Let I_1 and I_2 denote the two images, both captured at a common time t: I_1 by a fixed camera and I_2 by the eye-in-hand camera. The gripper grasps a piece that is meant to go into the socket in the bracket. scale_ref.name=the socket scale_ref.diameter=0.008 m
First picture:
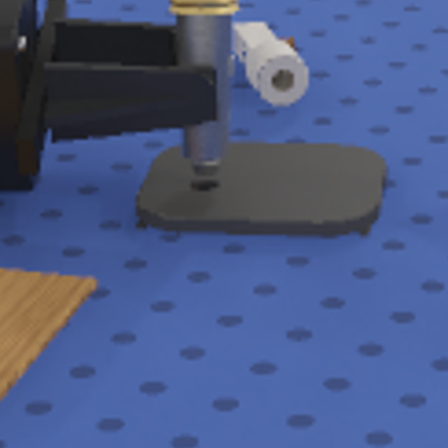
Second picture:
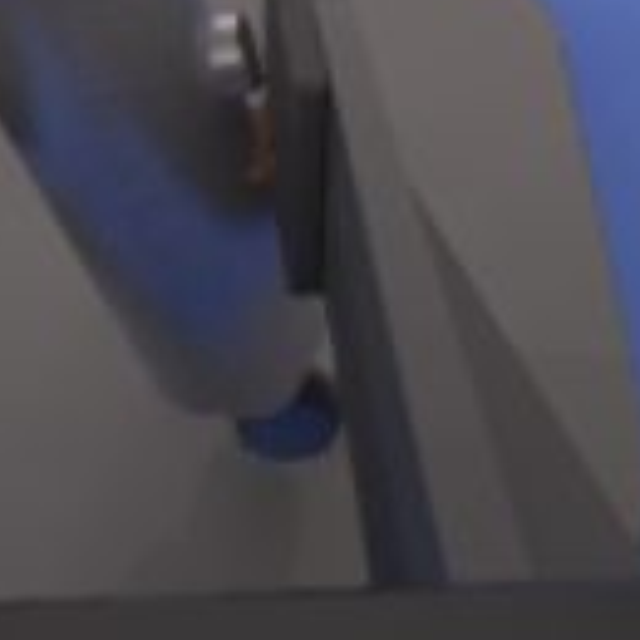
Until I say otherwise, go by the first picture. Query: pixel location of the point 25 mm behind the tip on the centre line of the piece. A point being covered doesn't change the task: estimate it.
[205, 91]
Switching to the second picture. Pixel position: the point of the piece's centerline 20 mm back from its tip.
[165, 187]
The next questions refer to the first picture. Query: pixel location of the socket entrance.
[204, 184]
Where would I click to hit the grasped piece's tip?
[206, 173]
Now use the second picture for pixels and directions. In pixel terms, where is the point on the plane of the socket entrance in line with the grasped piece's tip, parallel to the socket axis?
[265, 405]
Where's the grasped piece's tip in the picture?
[259, 377]
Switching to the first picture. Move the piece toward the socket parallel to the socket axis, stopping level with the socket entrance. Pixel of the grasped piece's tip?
[206, 182]
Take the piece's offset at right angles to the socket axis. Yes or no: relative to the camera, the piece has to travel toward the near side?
Yes
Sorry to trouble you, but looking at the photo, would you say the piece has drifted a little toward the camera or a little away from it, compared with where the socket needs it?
away
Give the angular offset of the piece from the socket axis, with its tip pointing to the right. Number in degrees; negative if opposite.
-1
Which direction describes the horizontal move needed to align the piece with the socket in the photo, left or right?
Left
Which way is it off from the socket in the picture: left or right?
Right
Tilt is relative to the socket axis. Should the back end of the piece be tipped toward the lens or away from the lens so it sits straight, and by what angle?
Toward the lens, 10°
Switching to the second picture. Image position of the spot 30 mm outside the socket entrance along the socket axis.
[225, 107]
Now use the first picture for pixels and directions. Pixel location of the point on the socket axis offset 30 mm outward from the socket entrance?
[200, 90]
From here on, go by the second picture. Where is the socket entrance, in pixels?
[287, 410]
